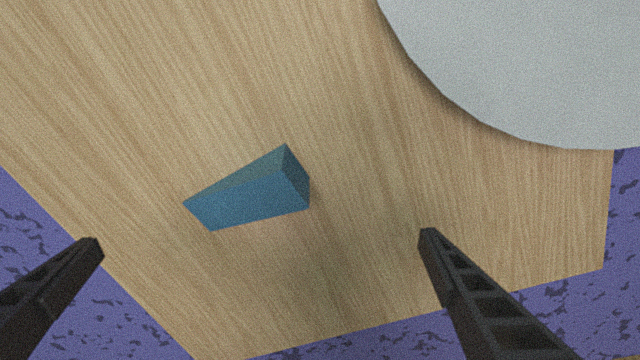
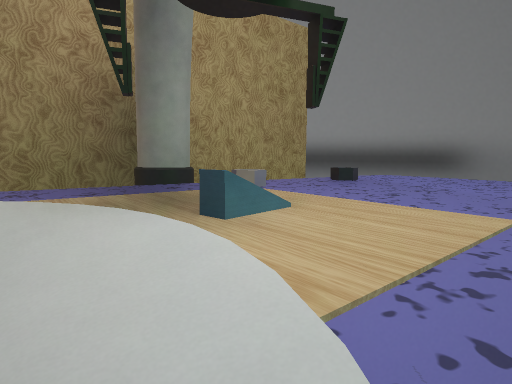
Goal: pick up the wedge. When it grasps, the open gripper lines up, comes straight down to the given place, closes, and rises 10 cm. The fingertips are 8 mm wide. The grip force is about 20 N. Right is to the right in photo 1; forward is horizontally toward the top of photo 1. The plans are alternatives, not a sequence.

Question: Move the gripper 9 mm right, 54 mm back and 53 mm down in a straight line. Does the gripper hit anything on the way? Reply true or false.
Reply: false

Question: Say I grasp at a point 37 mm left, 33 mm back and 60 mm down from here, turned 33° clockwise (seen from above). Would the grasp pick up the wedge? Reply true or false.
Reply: false

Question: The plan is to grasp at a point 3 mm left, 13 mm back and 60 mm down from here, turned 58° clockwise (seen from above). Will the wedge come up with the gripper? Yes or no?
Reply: Yes

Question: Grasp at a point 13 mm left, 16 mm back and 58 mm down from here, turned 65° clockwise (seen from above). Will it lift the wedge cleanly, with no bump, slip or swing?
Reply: Yes

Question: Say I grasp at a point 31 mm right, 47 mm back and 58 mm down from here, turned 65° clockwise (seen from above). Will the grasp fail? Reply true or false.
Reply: true

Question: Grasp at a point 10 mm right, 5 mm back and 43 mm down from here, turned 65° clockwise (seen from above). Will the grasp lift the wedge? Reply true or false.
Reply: true

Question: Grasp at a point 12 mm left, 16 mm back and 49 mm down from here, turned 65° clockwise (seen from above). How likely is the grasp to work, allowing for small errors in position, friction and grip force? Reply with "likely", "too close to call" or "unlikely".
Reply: likely

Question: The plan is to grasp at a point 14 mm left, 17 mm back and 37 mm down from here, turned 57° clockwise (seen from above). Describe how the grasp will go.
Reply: The fingers miss it, and close on air.

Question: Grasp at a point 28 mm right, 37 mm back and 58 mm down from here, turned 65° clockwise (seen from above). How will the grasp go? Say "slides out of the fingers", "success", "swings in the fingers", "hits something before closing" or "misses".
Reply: slides out of the fingers

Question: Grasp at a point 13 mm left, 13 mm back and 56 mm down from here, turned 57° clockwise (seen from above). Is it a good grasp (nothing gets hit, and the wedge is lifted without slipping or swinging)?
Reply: Yes

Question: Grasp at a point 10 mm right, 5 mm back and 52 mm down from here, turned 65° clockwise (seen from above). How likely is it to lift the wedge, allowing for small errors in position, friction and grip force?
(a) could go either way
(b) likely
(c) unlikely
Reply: b
